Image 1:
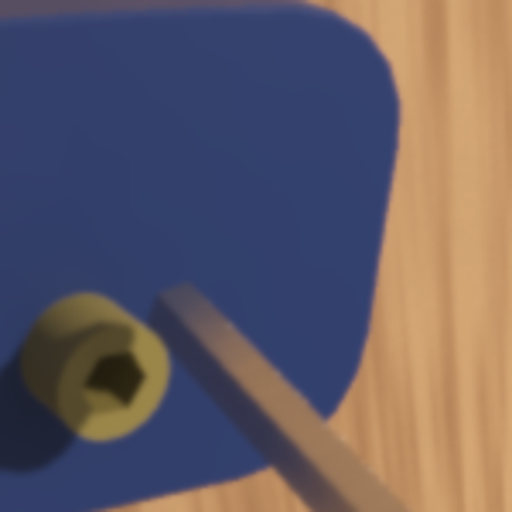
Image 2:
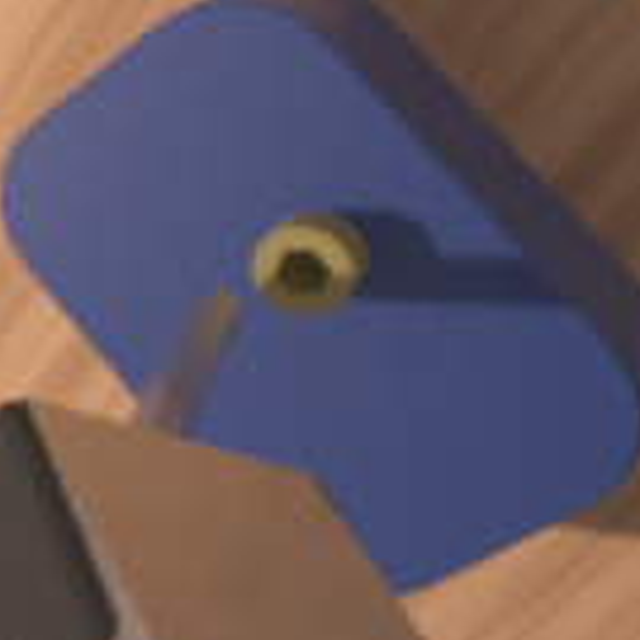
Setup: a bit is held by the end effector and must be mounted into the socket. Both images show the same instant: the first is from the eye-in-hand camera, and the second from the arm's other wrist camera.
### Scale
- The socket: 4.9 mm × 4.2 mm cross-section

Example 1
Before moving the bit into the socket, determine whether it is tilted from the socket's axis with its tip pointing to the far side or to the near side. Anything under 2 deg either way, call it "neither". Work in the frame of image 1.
neither
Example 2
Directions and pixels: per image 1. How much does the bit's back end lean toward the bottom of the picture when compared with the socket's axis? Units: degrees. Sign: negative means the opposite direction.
+6
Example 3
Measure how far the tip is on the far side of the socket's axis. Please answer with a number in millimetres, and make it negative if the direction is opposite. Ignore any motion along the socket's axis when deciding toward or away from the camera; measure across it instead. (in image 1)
-3.0
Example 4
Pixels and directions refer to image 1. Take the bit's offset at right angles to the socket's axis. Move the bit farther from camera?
Yes
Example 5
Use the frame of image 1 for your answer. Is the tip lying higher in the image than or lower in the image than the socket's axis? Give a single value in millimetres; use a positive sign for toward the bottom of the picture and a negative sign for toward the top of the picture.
-6.0
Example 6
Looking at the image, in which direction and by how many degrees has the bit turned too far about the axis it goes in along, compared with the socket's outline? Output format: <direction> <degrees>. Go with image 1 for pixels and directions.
counterclockwise 16
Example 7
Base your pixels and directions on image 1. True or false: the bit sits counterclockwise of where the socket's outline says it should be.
True.
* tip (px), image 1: [175, 310]
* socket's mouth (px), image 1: [114, 383]
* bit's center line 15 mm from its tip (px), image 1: [278, 422]
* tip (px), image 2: [217, 308]
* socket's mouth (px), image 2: [302, 272]
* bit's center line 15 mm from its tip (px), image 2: [190, 364]
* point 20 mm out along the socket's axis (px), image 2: [245, 337]
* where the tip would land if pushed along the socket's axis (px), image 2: [229, 295]
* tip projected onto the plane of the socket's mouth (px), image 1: [144, 288]
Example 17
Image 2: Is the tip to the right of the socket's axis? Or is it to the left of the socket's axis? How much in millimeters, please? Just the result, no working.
5.8 mm left
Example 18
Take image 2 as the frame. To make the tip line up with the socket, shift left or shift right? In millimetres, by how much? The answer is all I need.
5.8 mm right
